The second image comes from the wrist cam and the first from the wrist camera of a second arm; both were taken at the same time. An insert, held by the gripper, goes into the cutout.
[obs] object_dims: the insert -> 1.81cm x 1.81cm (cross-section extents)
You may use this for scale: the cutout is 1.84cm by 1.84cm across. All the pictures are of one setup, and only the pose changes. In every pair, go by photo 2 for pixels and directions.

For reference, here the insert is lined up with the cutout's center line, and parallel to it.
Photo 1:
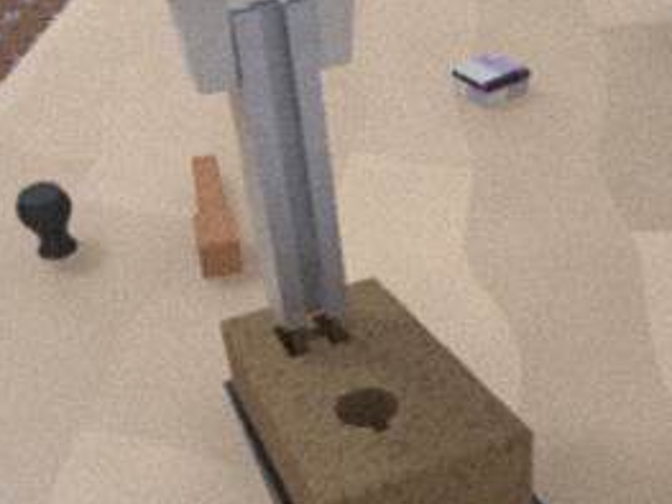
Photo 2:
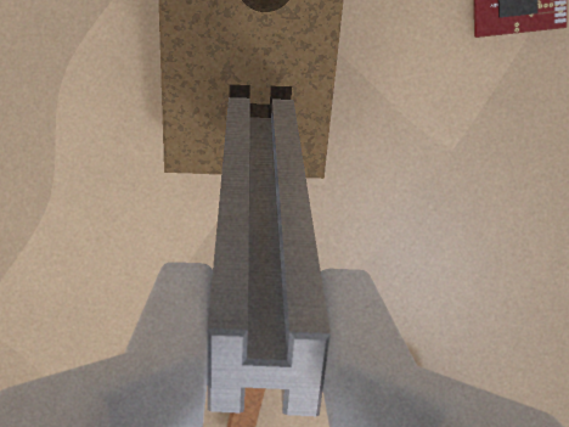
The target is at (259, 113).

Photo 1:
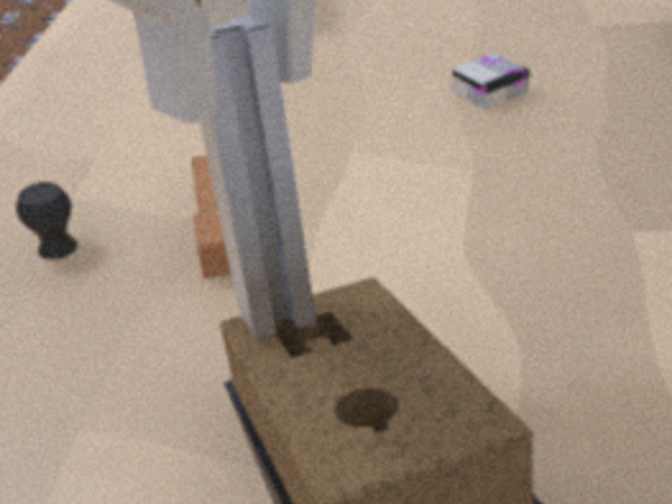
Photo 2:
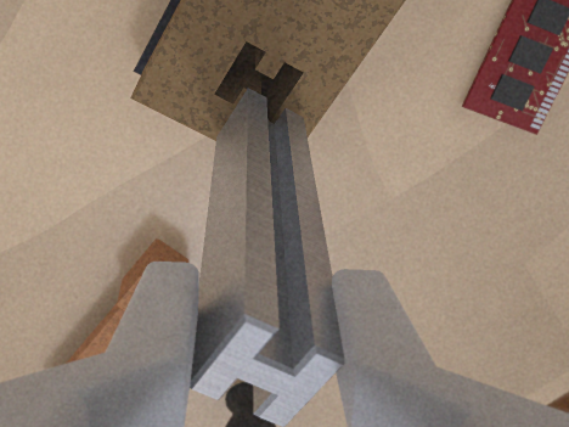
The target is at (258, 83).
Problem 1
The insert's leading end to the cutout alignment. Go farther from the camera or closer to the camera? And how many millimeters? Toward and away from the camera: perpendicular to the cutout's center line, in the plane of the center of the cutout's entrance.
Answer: Closer, 12.5 mm
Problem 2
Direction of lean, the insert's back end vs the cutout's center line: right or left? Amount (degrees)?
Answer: 0°
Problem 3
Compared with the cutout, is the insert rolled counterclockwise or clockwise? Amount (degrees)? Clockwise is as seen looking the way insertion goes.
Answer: 0°
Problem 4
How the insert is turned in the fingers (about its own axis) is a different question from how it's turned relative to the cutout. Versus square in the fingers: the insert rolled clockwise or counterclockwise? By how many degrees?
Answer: Clockwise, 28°
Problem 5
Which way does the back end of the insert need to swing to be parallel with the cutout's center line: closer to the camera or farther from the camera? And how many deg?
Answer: 0°

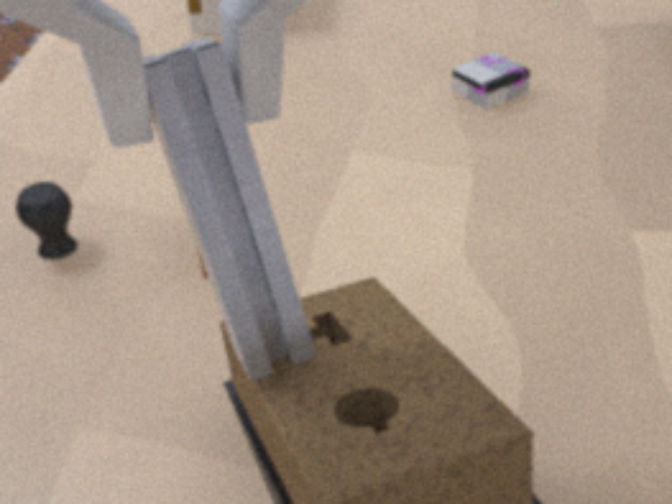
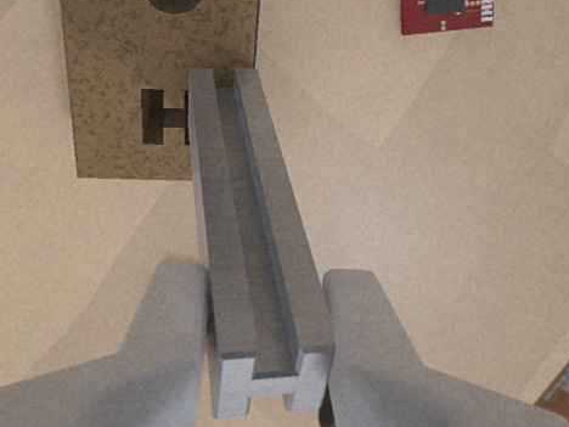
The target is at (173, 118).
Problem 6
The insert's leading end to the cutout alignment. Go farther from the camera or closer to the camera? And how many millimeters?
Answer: Farther, 9.5 mm
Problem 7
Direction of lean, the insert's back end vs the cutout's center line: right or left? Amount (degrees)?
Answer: Right, 6°
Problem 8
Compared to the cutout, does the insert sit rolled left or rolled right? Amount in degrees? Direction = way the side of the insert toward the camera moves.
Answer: Right, 1°
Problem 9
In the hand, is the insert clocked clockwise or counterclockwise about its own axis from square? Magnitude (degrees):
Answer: Clockwise, 3°
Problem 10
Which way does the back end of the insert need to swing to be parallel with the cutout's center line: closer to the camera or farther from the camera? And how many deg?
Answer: Closer, 5°
